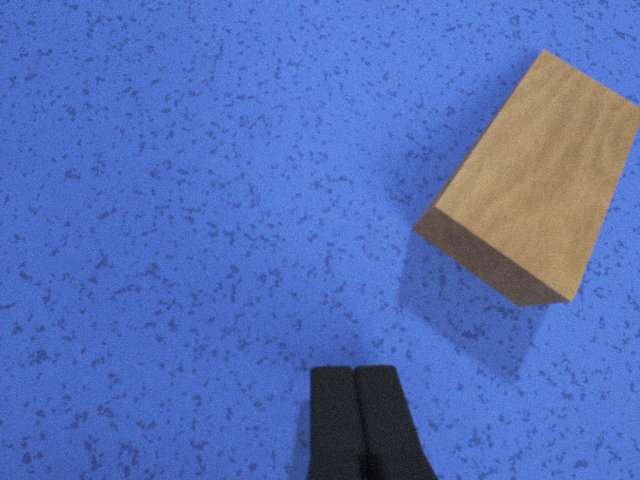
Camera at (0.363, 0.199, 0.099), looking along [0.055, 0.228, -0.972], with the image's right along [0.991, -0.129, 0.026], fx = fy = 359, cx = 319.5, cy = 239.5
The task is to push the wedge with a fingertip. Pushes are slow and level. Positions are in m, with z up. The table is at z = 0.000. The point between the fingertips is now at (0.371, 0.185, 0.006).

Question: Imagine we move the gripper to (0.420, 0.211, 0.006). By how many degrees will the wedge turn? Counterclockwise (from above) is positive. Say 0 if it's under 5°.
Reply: 17

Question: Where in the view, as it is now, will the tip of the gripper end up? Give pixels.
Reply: (517, 249)

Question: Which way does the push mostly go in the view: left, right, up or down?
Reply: right

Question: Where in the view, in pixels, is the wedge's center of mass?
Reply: (527, 183)
